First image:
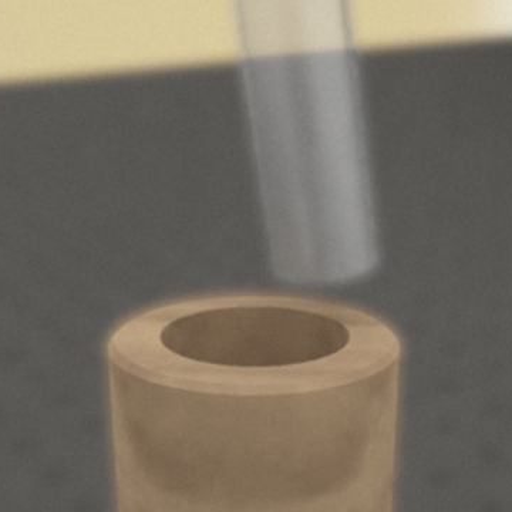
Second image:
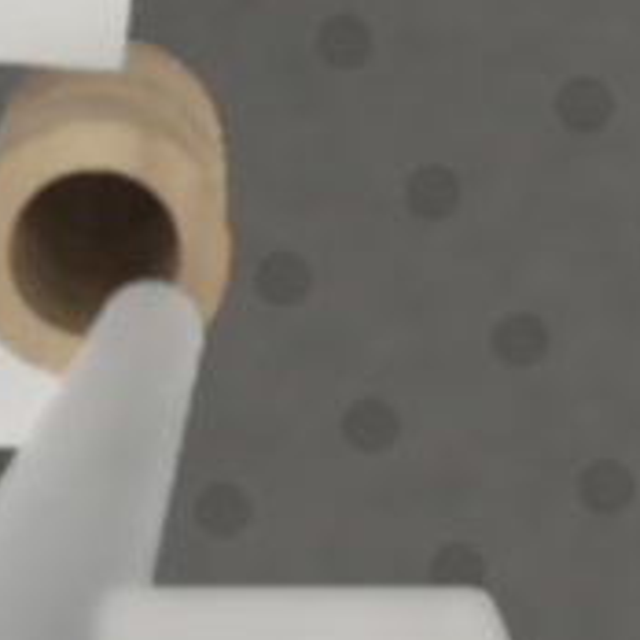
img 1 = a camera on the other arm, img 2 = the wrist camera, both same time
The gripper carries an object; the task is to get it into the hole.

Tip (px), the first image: (325, 266)
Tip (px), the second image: (150, 334)
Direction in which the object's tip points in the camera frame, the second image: [-0.03, 0.00, 1.00]
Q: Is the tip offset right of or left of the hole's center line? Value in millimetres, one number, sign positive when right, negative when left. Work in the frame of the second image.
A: +3.4
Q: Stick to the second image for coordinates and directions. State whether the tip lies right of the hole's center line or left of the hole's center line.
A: Right
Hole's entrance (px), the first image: (255, 334)
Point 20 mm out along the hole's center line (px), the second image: (82, 339)
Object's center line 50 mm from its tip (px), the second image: (96, 470)
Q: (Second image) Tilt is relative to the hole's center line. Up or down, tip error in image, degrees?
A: Down 8°
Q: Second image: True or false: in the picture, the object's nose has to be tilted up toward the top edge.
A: True
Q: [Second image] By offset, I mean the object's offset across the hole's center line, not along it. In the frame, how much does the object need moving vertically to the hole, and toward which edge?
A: 4.3 mm, toward the top edge
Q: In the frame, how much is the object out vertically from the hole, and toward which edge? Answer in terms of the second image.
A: 4.3 mm, toward the bottom edge
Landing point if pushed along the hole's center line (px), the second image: (151, 321)
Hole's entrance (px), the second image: (94, 253)
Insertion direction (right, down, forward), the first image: [-0.03, 0.93, 0.36]
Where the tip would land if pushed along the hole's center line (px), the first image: (325, 315)
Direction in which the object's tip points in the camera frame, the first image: [0.11, 0.91, 0.41]
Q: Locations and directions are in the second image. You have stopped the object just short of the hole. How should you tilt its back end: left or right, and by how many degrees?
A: Right, 2°
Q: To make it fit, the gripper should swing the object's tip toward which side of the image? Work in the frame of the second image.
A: Left
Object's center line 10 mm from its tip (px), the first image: (303, 92)
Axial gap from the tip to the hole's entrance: 3.0 mm
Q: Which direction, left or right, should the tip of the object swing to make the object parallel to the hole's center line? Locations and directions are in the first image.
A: Left
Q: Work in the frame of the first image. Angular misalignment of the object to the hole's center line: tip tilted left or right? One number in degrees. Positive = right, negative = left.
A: +8
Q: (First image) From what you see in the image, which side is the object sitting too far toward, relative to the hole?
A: The right
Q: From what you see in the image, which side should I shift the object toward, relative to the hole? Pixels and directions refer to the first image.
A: The left
